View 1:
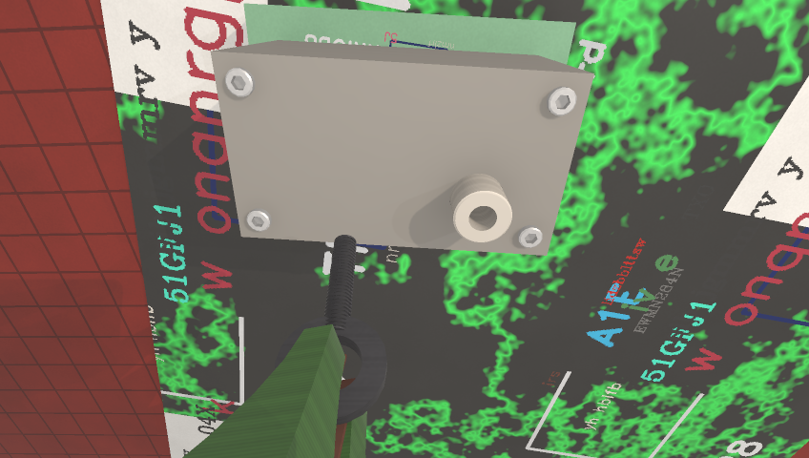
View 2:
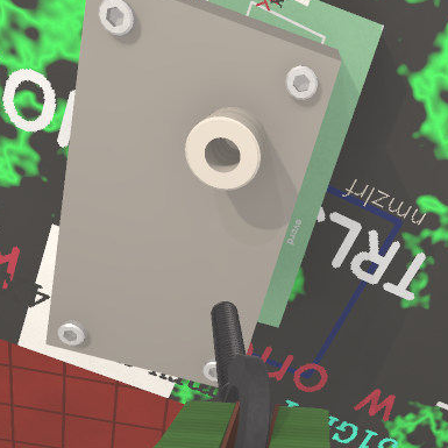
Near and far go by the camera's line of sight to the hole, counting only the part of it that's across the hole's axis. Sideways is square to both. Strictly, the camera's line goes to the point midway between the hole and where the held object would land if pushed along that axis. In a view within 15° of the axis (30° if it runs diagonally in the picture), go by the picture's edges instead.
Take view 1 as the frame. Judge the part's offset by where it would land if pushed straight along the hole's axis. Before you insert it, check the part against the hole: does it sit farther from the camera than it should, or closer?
Farther
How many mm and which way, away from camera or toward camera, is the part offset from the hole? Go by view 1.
6 mm away from the camera.
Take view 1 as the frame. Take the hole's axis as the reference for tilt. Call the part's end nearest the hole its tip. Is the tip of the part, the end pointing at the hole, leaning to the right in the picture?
No
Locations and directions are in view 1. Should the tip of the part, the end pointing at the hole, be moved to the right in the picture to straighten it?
Yes
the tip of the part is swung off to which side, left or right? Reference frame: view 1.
left
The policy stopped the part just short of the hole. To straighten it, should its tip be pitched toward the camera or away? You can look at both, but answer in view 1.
Its tip should be pitched away from the camera.
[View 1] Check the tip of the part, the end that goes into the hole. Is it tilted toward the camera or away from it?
Toward the camera
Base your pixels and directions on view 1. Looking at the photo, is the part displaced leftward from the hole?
Yes
